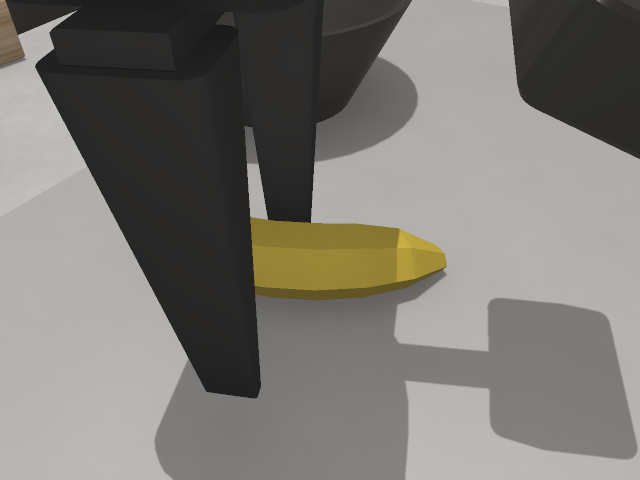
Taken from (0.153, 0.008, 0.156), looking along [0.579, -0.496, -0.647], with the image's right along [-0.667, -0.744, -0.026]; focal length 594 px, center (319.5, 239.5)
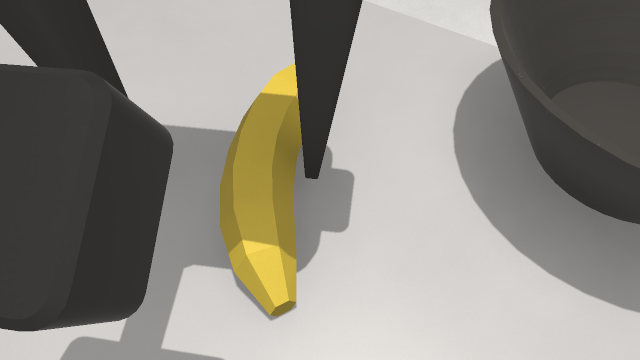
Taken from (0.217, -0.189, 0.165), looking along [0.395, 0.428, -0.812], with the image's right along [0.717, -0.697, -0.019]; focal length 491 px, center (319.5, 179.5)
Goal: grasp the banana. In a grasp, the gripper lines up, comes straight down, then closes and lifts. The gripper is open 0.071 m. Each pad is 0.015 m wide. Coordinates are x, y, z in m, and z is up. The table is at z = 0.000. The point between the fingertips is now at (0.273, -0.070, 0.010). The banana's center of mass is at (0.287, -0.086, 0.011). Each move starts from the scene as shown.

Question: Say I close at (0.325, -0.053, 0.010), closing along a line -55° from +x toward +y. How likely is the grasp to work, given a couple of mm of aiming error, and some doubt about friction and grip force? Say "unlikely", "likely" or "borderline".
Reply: borderline

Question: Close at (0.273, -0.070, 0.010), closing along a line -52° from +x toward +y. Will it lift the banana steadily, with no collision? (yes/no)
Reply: yes

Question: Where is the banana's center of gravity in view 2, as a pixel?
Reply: (273, 155)

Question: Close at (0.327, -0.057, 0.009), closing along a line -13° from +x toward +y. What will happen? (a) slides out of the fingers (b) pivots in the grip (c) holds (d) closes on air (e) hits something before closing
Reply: a

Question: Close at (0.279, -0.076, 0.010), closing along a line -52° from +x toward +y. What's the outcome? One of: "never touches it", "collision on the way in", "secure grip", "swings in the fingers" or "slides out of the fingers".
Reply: secure grip
